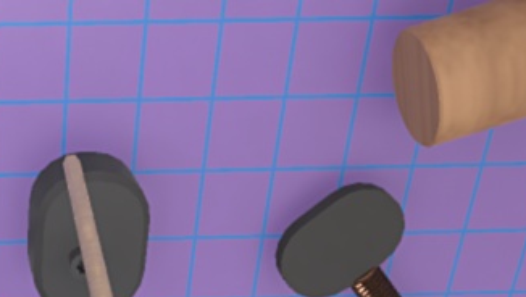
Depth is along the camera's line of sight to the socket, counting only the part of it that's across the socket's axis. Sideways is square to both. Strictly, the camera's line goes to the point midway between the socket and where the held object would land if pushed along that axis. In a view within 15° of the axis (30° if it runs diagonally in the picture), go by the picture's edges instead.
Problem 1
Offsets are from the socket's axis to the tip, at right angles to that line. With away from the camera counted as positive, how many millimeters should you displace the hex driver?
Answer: 24.0 mm
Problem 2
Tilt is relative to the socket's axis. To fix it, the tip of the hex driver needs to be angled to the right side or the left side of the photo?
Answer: It needs to be angled to the left side.
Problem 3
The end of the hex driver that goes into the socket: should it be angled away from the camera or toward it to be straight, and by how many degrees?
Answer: Away from the camera, 4°
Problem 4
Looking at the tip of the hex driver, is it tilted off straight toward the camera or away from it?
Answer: Toward
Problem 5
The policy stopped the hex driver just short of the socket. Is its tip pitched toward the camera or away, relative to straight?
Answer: Its tip is pitched toward the camera.
